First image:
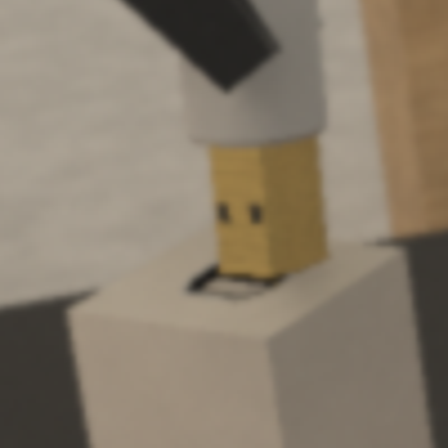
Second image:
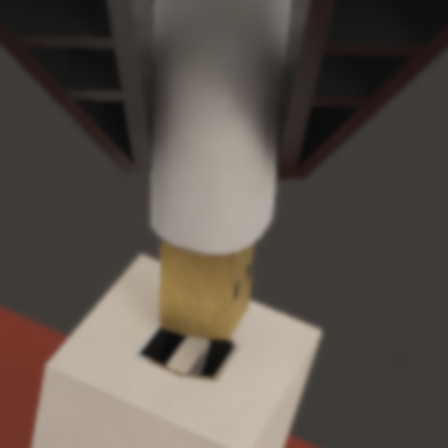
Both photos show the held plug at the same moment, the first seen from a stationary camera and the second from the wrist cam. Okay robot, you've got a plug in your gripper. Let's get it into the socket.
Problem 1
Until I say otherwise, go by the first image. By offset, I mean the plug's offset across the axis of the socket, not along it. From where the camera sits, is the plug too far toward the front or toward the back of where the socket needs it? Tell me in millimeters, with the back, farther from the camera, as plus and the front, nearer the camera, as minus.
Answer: -2 mm

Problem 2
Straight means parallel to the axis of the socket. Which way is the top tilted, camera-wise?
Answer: Away from the camera.

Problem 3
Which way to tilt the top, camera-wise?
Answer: Toward the camera.

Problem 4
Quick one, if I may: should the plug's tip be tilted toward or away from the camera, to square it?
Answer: Away

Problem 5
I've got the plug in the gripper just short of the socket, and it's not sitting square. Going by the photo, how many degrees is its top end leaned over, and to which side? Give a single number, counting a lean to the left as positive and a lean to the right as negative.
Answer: -3.5°

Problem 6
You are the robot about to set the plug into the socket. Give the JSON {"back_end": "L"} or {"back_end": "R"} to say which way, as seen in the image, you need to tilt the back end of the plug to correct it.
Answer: {"back_end": "L"}

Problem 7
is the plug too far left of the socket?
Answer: no
